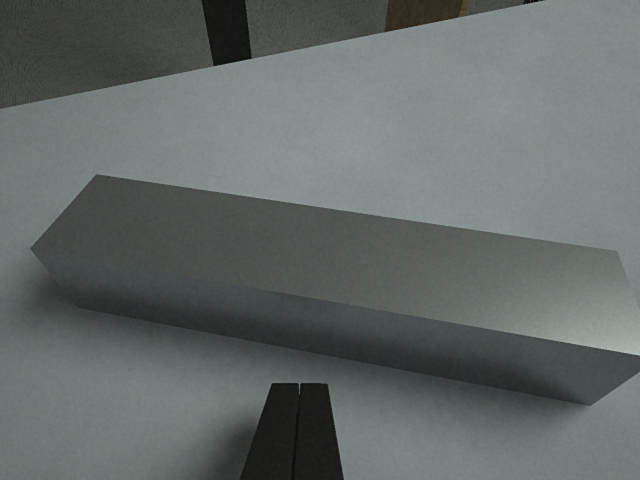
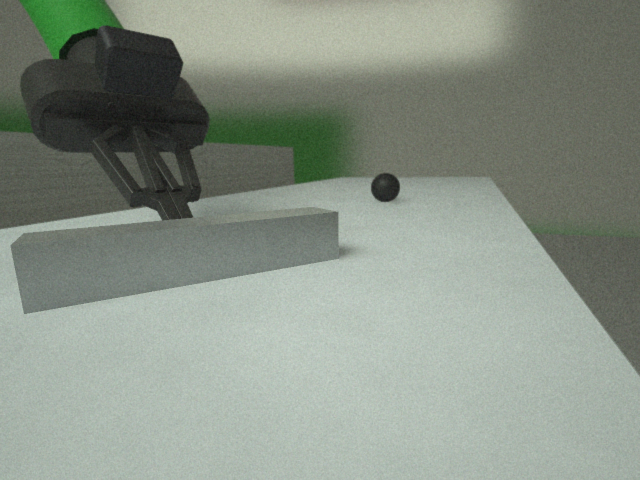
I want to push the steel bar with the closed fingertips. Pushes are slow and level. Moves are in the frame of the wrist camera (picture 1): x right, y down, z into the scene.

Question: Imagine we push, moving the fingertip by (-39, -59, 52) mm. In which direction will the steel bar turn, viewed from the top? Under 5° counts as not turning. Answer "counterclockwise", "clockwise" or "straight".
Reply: clockwise
